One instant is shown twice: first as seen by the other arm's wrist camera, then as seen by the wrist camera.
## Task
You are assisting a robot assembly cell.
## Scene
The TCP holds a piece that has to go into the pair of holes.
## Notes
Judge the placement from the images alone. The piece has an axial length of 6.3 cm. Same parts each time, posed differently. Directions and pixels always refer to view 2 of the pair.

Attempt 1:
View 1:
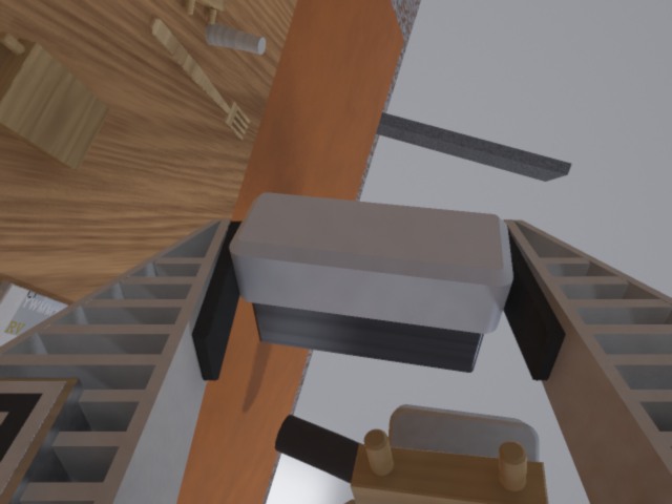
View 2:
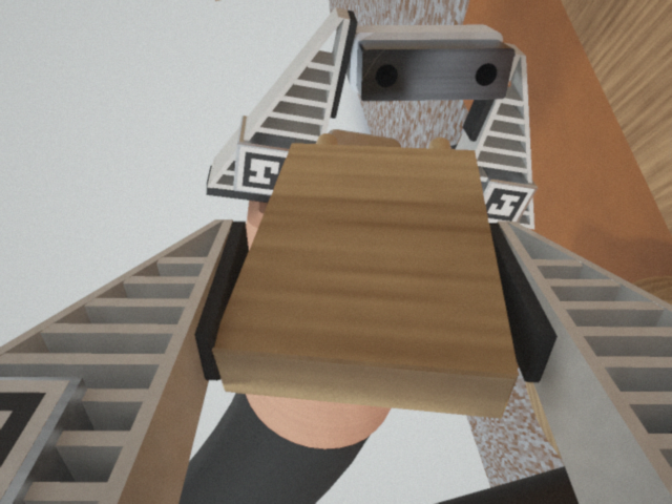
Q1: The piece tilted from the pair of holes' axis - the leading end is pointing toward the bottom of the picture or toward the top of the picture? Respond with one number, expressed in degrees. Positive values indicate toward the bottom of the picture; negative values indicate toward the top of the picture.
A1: -6
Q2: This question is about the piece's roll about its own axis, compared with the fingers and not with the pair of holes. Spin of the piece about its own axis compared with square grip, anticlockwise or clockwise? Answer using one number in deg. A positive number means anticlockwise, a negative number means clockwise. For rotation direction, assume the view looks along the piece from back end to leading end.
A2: 2
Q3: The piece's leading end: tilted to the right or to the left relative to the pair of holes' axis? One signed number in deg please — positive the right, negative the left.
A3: 11
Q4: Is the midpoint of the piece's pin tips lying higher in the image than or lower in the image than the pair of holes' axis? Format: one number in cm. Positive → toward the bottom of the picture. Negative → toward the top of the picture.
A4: 0.99
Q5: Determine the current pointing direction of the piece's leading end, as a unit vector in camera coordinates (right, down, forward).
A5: [0.12, -0.65, 0.75]
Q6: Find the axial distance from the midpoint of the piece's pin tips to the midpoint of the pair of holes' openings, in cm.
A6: 1.84 cm

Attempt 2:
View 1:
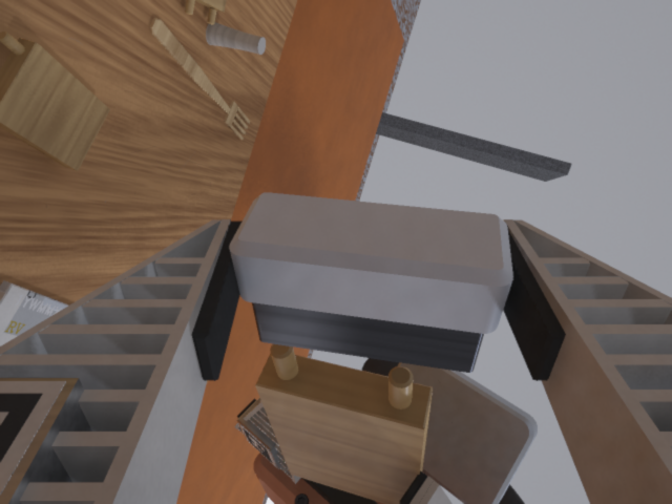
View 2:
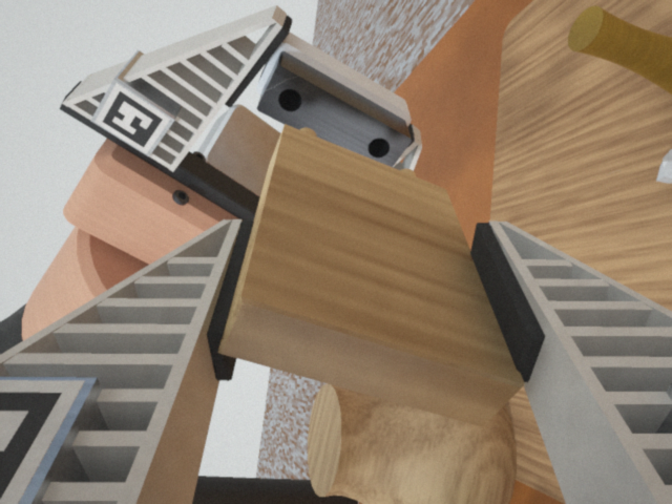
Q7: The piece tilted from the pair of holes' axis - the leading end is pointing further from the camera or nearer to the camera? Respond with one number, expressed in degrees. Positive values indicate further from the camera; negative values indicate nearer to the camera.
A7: 4
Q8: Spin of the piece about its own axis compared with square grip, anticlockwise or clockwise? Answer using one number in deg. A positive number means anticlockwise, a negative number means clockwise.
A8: -23
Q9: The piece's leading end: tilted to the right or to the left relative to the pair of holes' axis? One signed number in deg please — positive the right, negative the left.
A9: 0
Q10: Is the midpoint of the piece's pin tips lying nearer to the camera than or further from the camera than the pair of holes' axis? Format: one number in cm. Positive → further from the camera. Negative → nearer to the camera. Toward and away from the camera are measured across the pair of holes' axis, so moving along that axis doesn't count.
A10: 0.30
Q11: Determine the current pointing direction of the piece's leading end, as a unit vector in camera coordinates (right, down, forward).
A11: [0.00, -0.57, 0.82]
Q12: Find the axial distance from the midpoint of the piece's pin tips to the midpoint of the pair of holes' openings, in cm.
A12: 1.15 cm
